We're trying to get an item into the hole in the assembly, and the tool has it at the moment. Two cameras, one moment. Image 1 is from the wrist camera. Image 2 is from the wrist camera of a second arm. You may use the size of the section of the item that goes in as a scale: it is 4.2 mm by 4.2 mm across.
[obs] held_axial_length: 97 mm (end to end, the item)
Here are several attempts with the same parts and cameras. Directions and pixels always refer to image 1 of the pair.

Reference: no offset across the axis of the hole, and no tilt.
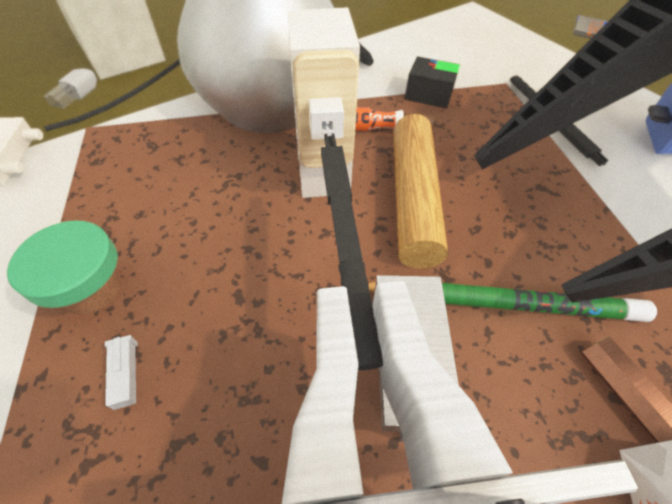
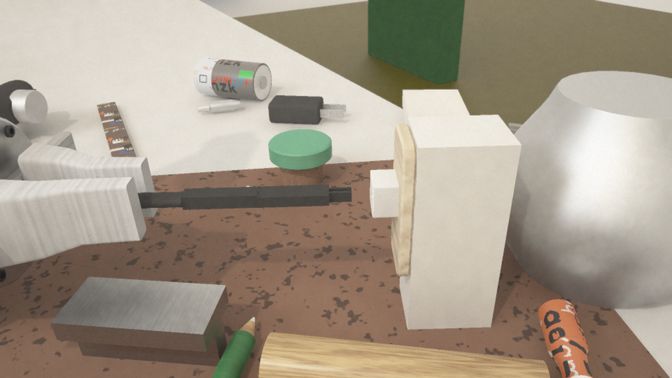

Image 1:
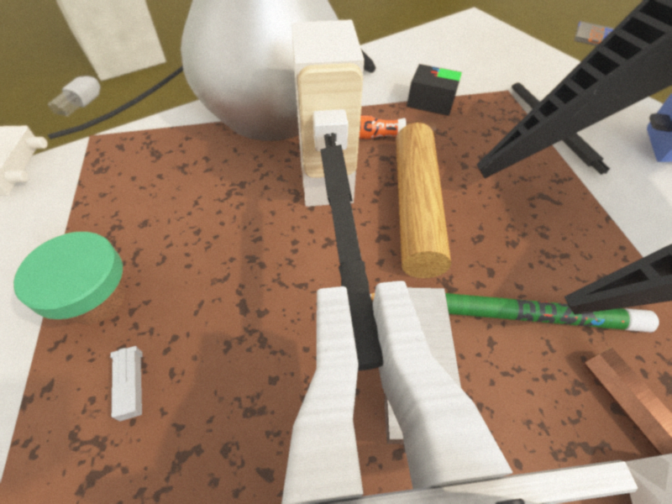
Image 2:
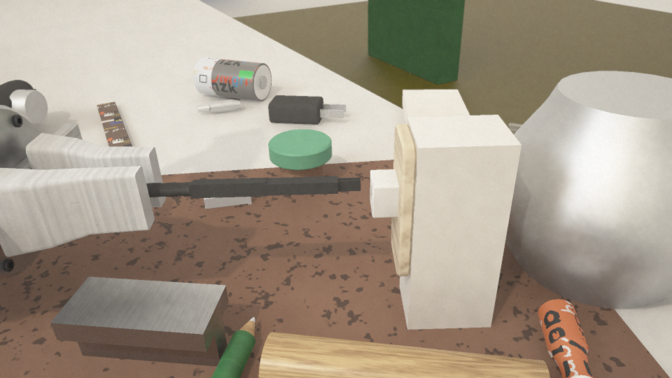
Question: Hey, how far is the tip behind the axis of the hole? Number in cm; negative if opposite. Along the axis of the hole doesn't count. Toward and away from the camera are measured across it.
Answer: -0.38

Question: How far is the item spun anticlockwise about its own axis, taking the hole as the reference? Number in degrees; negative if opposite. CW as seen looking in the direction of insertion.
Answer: 12

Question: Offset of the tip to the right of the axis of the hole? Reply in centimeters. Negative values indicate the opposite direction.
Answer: -0.08
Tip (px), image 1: (329, 137)
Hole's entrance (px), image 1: (331, 138)
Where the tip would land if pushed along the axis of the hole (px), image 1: (328, 131)
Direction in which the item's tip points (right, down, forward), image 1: [-0.12, -0.80, 0.58]

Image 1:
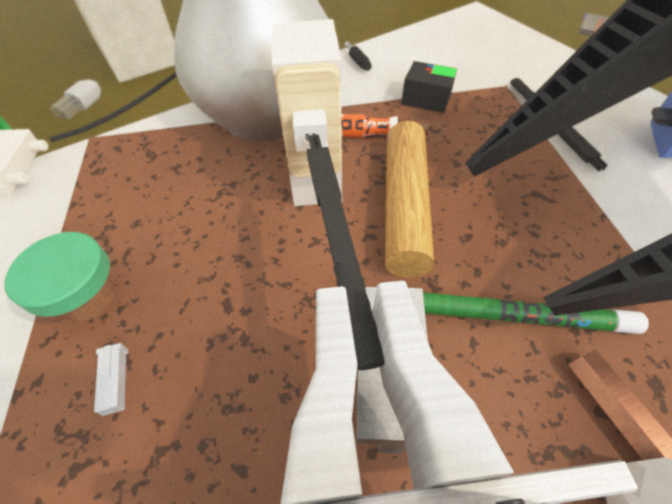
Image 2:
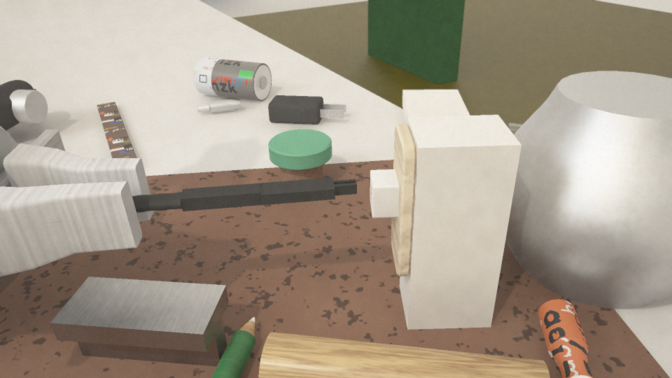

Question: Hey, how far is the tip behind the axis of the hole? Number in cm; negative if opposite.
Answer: -0.41

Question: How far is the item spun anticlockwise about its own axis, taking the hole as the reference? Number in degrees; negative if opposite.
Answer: -2

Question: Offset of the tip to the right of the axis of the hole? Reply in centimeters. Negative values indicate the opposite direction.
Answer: 0.13
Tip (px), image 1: (313, 138)
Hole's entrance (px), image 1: (310, 138)
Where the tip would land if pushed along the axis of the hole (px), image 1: (313, 129)
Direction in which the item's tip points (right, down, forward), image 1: [-0.19, -0.80, 0.57]

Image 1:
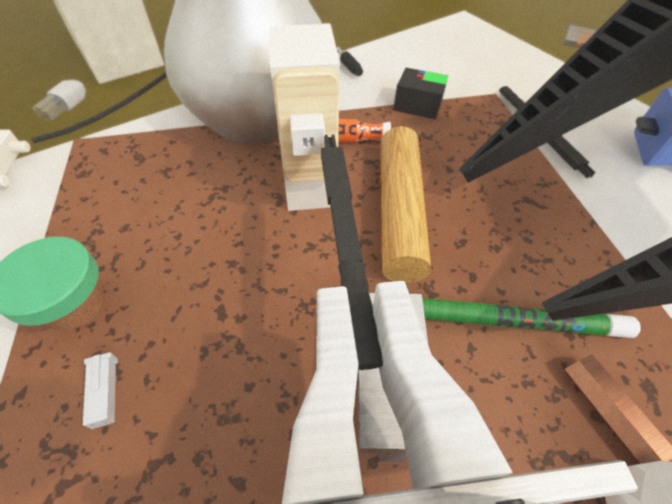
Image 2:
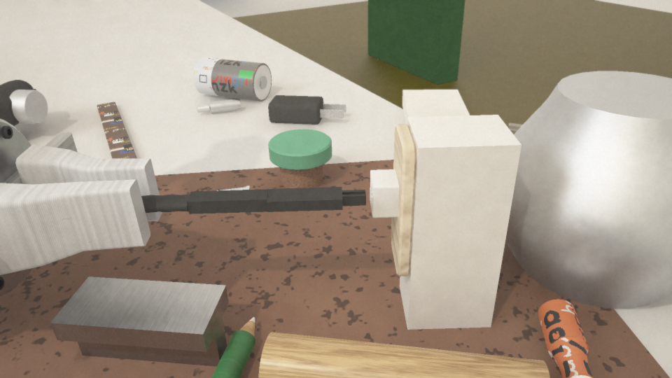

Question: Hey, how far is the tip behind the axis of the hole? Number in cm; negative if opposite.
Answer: -0.26

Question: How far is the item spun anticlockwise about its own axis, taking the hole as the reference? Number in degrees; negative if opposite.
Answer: -3

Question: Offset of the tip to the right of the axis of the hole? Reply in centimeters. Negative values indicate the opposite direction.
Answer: 0.88
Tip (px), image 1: (329, 138)
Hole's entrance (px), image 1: (308, 142)
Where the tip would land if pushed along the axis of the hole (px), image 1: (328, 134)
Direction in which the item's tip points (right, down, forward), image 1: [-0.12, -0.80, 0.59]

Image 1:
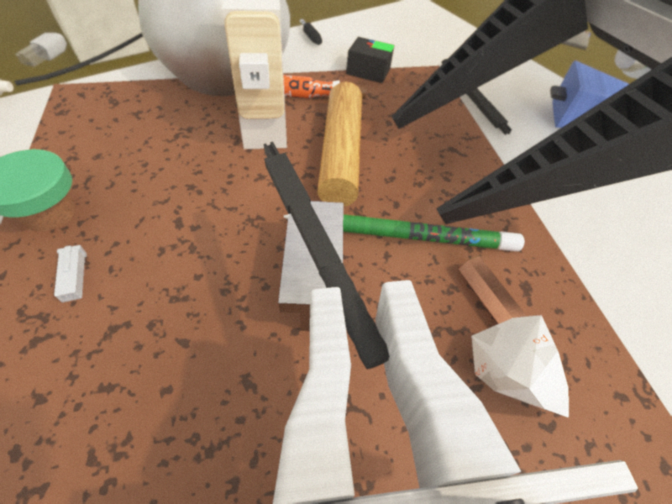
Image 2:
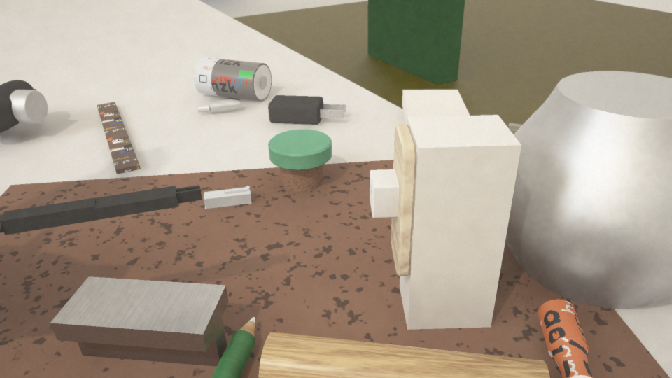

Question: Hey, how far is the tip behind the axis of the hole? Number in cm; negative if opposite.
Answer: -0.68

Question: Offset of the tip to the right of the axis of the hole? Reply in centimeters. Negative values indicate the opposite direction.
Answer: 0.57
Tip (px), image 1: (268, 146)
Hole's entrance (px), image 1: (254, 76)
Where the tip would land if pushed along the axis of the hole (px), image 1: (266, 64)
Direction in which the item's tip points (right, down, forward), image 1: [-0.40, -0.75, 0.53]
